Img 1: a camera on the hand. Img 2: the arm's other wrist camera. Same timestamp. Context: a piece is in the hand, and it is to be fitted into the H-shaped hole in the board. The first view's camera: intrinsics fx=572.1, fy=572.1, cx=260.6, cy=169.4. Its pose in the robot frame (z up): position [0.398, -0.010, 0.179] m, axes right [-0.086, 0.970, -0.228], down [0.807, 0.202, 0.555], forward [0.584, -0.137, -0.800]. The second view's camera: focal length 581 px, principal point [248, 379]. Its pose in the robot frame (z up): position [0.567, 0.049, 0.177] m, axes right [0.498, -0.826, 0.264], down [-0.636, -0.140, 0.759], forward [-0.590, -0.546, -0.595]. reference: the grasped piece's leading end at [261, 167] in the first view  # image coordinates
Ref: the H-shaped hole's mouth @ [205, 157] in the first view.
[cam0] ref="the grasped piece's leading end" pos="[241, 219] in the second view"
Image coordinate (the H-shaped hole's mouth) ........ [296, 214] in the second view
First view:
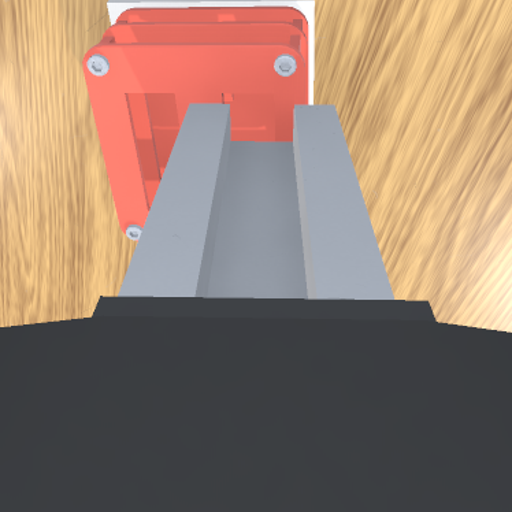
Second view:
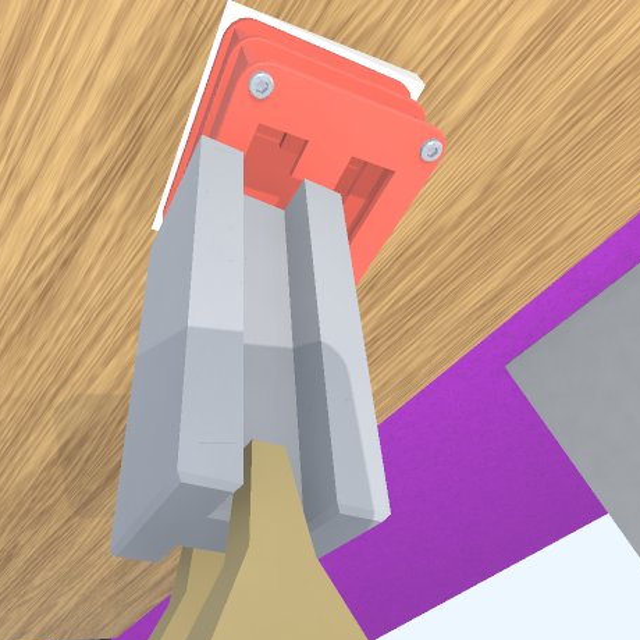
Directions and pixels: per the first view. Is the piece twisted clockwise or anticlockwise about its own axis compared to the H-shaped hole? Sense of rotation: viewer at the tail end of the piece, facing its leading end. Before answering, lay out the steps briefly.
Across its leading end, its midline runs from [197, 166] to [325, 168]
Matched to the H-shaped hole, that would run from [197, 169] to [325, 165]
So it's rolled about 2° clockwise
So: Clockwise

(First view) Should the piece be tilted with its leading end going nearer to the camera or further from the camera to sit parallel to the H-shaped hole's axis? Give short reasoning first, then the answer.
Leading end at [261, 167]
50 mm back along its center line: [259, 266]
If it were straight, that would be at [239, 291]
The difference has a component of 26.2 px nearer to the camera
At about 3.22 px/mm, that's 26.2 / 3.22 = 8.1 mm
Its tail end leans asin(8.1 / 50) = 9° that way, so its leading end points further from the camera
So: Nearer

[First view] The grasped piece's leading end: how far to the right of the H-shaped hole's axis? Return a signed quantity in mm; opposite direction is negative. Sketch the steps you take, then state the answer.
Leading end at [261, 167], H-shaped hole at [205, 157]
Gap along the axis ≈ 8.2 mm
Pushed straight in, it lands at [264, 152]
Its miss has a component of 55.8 px to the right
Scale that way ≈ 3.21 px/mm
Offset = 55.8 / 3.21 = 17.4 mm
So: 17.4

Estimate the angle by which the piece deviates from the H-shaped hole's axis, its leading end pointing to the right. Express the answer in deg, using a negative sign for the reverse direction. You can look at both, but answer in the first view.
-3

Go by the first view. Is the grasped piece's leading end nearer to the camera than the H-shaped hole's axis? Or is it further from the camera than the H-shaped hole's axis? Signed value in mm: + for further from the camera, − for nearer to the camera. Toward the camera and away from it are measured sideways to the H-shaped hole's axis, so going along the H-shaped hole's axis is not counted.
-7.0
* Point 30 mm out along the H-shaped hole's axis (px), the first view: [185, 217]
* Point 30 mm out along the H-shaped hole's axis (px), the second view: [318, 277]
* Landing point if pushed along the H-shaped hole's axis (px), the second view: [237, 204]

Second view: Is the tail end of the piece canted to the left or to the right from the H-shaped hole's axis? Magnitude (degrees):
9° left

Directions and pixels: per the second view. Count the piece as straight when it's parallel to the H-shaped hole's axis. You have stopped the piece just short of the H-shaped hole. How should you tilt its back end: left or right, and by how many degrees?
Right, 9°
